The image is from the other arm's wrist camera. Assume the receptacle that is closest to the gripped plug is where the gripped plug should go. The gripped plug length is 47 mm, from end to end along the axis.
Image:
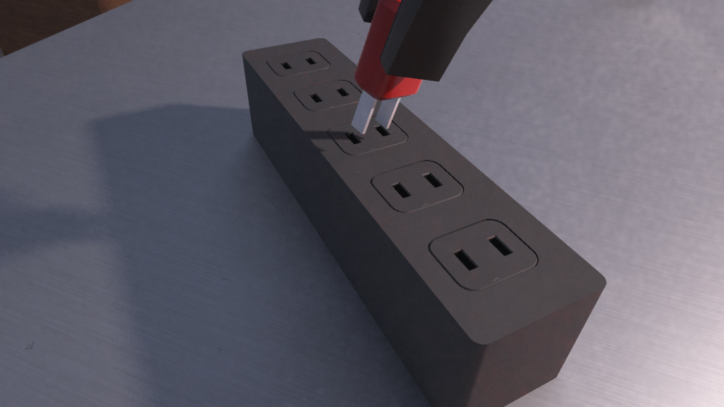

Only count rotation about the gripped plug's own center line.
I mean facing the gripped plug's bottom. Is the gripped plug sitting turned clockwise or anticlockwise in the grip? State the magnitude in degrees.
26 degrees clockwise
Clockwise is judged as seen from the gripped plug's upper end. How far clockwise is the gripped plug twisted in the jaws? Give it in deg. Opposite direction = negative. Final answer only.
-26
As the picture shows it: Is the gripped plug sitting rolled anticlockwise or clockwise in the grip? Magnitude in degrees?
26 degrees anticlockwise
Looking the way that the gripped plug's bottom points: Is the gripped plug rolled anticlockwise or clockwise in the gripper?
Anticlockwise
